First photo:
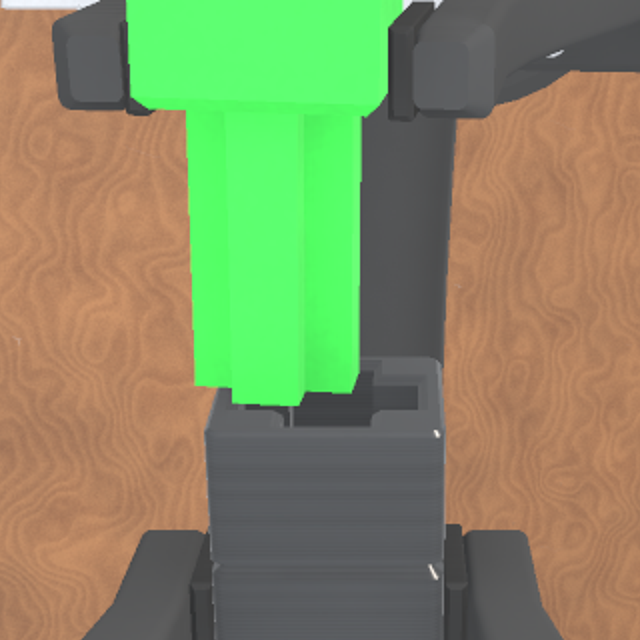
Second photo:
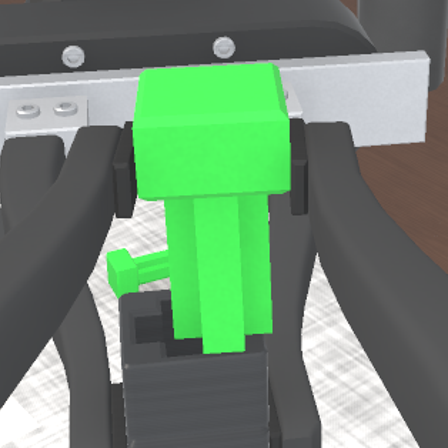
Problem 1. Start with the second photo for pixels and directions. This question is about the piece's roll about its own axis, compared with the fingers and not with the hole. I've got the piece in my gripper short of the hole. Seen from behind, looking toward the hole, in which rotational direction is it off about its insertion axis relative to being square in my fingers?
Counter-clockwise
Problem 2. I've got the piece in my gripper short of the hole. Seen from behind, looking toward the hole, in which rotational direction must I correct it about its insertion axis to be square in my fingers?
Clockwise
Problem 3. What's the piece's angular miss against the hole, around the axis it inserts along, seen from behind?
5 degrees clockwise
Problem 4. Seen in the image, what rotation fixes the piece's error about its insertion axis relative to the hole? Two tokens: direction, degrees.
anticlockwise 5
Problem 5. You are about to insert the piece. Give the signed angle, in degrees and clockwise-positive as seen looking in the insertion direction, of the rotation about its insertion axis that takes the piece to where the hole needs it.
-5°
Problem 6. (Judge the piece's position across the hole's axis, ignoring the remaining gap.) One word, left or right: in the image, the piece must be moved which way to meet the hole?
left
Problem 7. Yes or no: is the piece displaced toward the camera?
Yes
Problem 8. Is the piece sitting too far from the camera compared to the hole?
No
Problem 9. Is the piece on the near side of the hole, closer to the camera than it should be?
Yes
